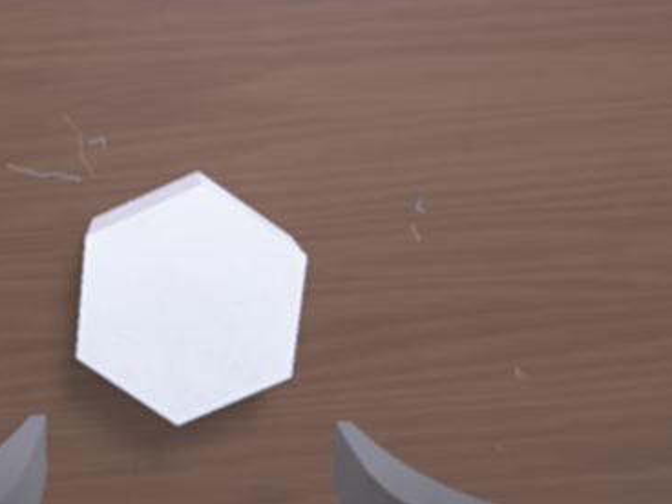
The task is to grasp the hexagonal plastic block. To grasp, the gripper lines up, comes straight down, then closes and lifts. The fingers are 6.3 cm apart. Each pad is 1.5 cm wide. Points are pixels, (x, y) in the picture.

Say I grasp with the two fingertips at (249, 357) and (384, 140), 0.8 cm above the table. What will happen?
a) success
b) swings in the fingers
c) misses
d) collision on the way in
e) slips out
d
